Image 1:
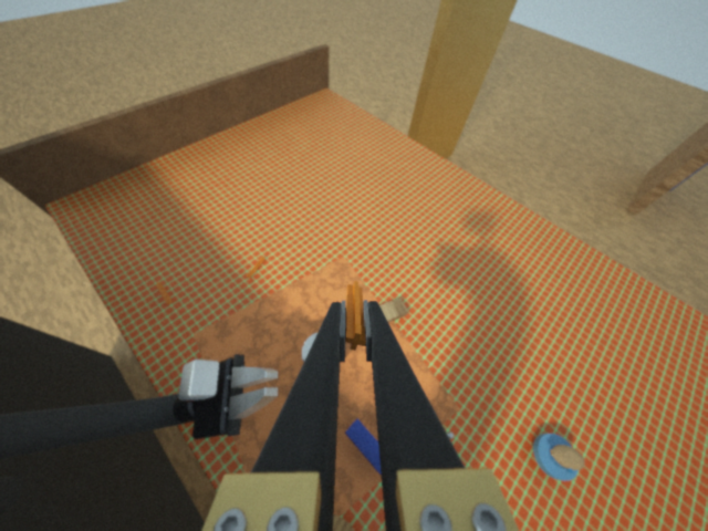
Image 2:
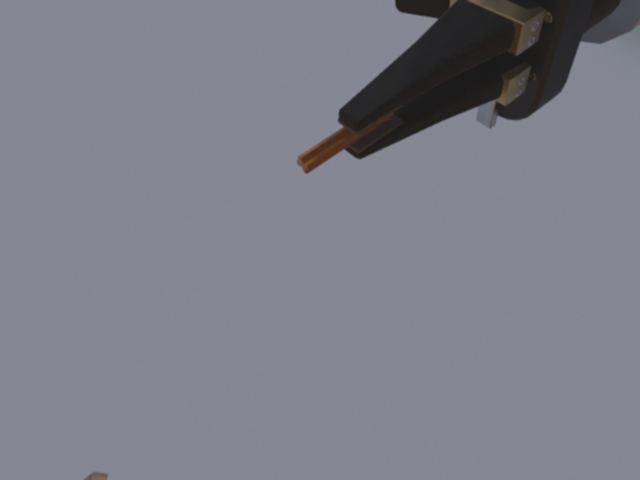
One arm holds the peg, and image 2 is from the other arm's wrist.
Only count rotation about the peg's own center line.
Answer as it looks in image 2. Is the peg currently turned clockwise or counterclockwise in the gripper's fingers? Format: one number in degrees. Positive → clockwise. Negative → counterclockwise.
-17

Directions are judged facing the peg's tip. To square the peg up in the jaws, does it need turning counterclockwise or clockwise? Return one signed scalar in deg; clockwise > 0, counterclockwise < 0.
17

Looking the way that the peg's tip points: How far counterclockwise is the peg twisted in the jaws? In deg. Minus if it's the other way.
-17
